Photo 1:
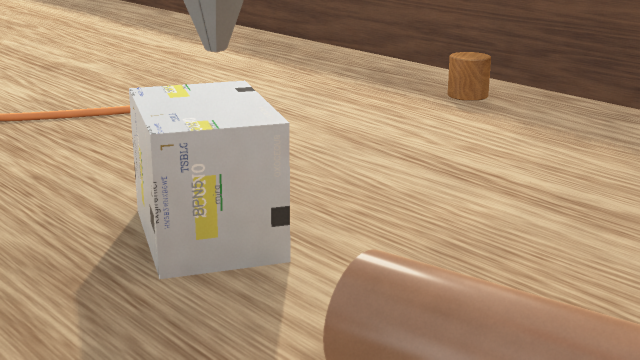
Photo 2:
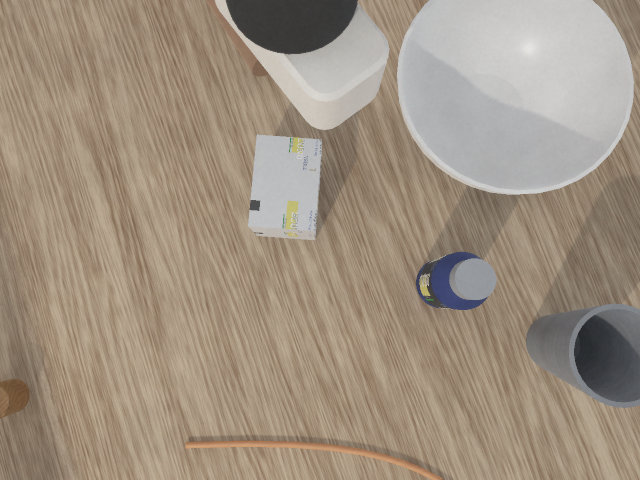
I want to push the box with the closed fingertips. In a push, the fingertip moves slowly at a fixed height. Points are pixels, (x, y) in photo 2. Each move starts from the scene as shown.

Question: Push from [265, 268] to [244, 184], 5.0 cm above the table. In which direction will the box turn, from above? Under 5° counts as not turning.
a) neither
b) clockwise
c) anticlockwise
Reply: b

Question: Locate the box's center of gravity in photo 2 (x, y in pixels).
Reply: [287, 190]

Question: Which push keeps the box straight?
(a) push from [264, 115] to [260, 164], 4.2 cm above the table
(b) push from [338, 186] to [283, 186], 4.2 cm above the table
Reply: (b)

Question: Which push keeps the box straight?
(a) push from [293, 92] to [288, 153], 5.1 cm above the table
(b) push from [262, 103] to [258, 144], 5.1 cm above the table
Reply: (a)
